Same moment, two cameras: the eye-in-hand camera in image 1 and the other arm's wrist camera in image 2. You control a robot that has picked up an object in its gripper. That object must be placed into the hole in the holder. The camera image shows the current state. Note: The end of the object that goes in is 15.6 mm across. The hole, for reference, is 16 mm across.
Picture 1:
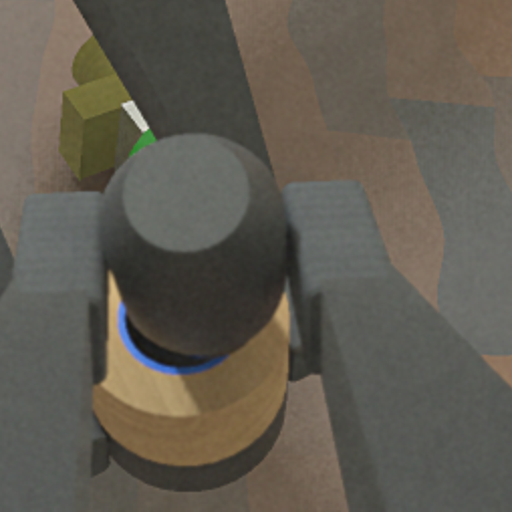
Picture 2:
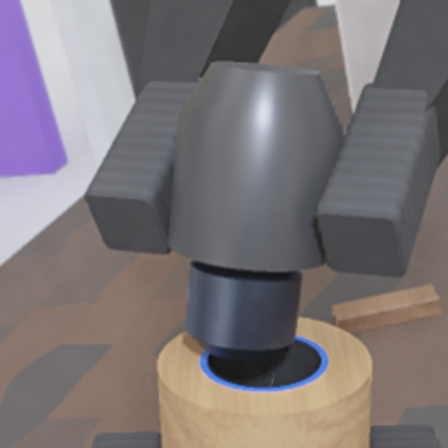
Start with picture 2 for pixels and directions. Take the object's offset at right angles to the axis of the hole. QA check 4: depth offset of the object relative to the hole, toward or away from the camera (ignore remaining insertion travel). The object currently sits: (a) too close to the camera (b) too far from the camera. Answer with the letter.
b

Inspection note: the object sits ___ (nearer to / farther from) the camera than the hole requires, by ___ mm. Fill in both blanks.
Farther from, 1.4 mm

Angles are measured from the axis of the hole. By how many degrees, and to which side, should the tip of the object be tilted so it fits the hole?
7° to the right

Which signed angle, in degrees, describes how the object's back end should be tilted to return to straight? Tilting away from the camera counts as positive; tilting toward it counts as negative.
-9°

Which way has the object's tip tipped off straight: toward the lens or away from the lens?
Toward the lens, by 9°.
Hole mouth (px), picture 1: [181, 315]
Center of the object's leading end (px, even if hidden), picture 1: [208, 308]
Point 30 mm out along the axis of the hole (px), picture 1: [171, 188]
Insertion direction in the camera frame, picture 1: [0.06, 0.68, 0.73]
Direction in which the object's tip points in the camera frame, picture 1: [0.10, 0.53, 0.84]
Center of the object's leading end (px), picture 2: [238, 347]
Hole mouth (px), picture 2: [264, 360]
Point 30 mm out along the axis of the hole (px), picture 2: [261, 151]
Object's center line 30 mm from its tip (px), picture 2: [259, 132]
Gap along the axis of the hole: 1.4 mm
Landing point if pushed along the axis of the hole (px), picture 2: [238, 356]
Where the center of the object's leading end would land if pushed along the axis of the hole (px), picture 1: [209, 314]

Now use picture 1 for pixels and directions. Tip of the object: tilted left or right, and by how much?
Right by 3°
